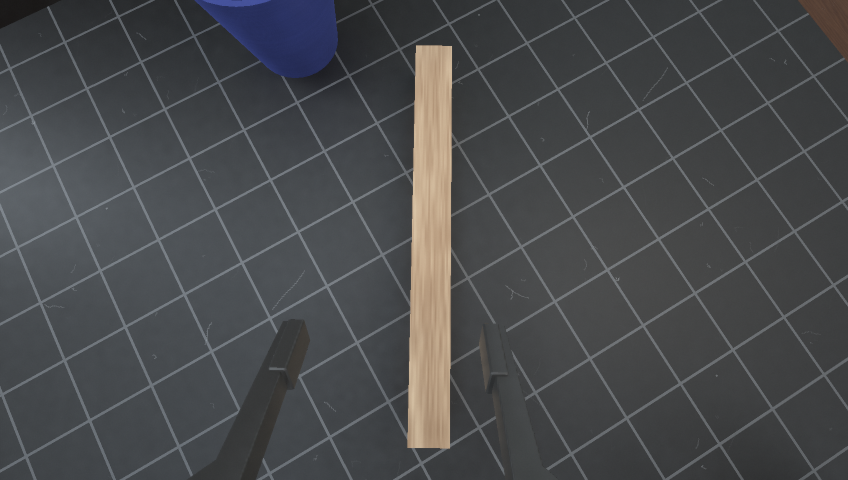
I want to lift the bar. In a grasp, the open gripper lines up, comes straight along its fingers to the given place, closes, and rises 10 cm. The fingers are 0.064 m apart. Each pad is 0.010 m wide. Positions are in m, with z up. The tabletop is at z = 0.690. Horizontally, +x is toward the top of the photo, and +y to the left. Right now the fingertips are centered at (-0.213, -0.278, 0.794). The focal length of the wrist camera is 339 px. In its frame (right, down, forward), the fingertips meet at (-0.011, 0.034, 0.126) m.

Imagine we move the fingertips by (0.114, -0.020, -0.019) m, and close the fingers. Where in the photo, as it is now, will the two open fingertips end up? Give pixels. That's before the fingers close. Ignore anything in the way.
(375, 77) and (510, 80)

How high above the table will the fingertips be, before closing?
0.085 m

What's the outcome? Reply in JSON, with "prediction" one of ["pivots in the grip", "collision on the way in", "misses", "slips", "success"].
{"prediction": "misses"}
